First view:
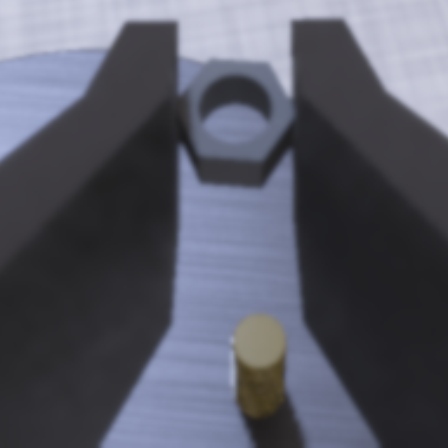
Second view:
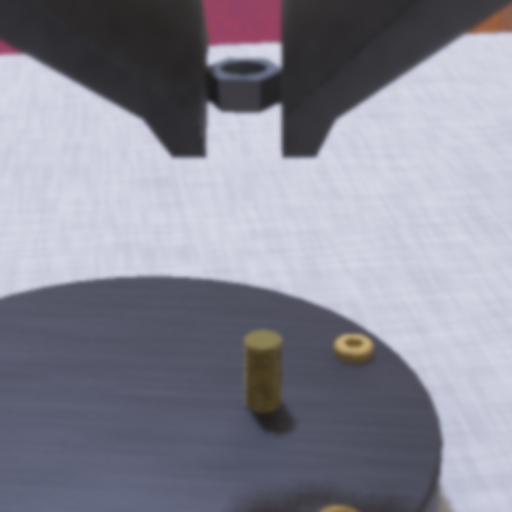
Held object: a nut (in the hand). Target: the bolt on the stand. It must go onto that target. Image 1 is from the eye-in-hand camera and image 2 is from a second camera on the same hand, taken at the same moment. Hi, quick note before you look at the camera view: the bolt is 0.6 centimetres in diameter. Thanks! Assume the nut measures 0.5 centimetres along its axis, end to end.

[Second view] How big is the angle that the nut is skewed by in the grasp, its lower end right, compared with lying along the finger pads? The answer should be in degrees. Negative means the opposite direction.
0
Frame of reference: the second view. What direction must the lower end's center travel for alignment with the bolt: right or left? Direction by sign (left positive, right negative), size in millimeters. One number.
-2
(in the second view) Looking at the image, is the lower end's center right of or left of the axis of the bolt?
left
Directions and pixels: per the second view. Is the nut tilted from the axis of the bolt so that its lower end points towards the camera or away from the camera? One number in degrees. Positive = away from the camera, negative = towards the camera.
+1
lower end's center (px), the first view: (235, 138)
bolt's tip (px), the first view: (259, 340)
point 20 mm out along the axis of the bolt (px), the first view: (260, 244)
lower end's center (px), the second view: (244, 102)
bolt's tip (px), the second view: (262, 339)
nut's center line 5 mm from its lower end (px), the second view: (243, 68)
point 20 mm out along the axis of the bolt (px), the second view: (262, 222)
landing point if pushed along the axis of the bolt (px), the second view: (247, 338)
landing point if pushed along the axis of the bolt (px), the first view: (237, 339)
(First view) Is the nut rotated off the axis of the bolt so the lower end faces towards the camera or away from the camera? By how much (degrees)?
1° away
